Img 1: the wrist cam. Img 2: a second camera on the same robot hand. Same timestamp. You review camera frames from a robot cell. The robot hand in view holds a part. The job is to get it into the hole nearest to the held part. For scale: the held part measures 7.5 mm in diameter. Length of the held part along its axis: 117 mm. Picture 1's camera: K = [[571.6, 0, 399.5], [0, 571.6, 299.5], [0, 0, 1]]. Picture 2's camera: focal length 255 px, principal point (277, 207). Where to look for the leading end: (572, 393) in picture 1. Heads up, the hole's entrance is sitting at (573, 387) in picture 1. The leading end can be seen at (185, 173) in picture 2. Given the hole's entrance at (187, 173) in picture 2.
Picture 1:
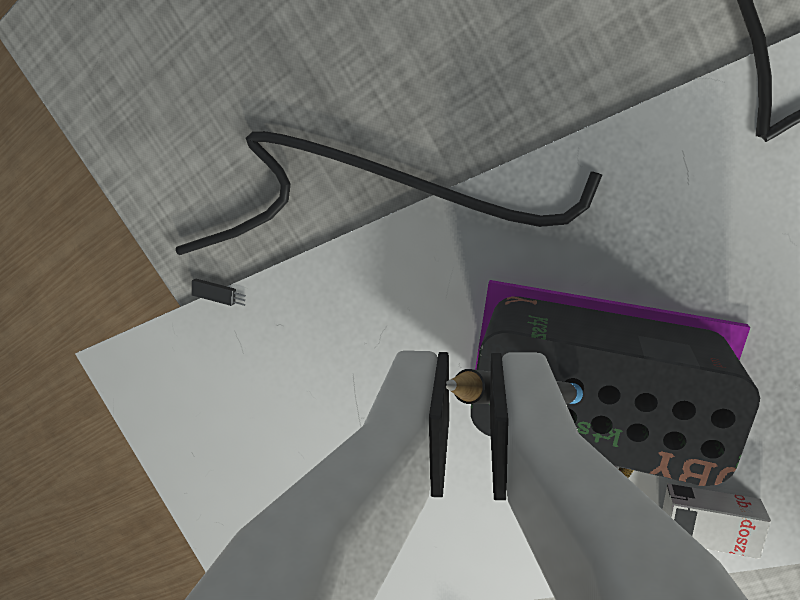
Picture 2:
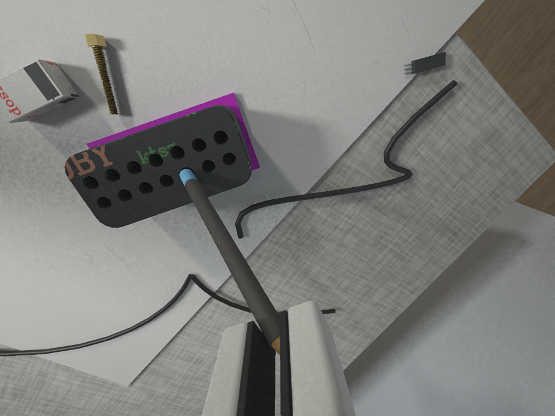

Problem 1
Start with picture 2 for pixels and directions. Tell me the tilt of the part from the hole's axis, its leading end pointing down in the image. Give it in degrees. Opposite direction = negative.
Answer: -18
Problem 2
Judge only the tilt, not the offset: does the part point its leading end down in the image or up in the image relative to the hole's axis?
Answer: Up
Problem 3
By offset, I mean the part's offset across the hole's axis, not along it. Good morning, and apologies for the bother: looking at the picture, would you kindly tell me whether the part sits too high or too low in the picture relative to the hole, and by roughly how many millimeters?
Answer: Too high, by 1 mm
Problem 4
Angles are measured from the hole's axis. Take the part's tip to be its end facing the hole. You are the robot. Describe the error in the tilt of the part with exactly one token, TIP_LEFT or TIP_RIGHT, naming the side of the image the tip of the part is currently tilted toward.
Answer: TIP_LEFT
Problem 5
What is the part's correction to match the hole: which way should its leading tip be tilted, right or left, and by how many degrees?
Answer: Right, 24 degrees
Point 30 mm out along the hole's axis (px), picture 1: (573, 429)
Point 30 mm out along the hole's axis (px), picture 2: (175, 190)
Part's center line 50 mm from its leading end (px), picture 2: (217, 229)
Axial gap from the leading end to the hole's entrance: 3 mm
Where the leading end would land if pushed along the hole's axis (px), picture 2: (186, 172)
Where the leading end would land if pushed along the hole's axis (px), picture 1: (572, 389)
